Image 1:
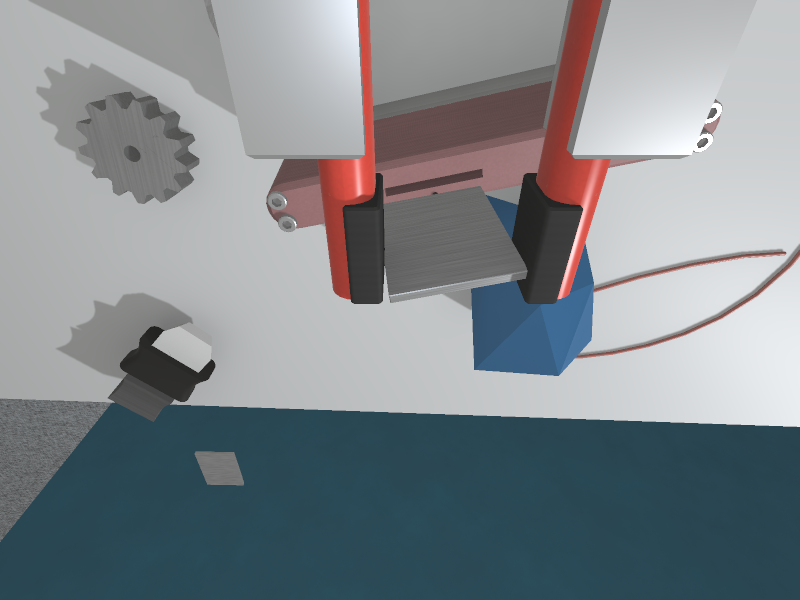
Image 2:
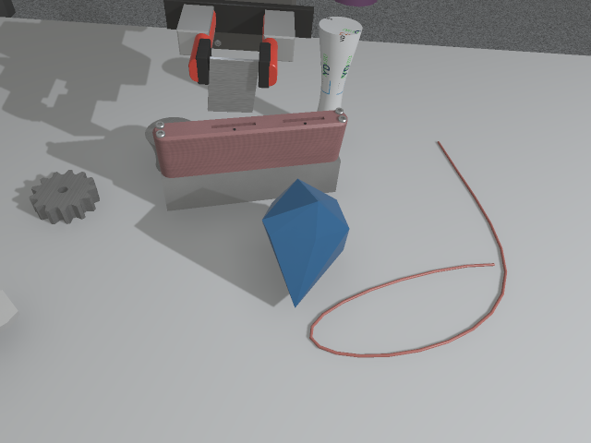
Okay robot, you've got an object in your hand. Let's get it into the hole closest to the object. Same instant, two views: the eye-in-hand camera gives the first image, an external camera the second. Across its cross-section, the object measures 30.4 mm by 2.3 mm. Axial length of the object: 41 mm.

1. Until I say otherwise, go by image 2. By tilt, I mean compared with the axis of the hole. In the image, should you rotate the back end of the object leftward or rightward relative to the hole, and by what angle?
Leftward, 5°
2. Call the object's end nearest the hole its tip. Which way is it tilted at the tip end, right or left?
left
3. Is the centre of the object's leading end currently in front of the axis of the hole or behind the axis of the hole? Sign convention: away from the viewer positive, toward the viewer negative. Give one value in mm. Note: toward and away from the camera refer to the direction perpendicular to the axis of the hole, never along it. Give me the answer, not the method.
1
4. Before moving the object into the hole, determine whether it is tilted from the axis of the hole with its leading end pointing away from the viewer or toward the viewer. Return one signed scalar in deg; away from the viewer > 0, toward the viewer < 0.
-1
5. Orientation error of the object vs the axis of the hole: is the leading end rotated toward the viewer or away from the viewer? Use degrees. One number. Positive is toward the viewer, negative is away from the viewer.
1
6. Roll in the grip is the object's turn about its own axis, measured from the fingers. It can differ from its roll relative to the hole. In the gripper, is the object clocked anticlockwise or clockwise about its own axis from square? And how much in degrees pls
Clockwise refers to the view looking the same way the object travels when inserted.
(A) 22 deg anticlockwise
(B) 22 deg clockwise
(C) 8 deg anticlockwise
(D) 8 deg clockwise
C
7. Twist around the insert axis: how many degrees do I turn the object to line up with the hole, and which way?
3°, counterclockwise
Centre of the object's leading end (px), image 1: (428, 198)
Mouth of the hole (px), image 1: (433, 182)
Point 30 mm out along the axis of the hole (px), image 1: (442, 235)
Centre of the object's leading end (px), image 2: (230, 111)
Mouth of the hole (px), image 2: (233, 125)
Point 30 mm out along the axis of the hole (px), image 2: (233, 91)
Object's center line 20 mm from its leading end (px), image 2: (232, 87)
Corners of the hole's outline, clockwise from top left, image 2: (211, 125), (255, 122), (255, 124), (211, 128)
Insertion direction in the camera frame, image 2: [-0.10, 0.56, 0.82]
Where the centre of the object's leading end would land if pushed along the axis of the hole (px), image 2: (230, 123)
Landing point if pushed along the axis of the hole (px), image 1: (426, 179)
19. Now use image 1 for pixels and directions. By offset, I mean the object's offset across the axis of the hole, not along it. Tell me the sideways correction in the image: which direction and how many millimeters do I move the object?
Right, 2 mm
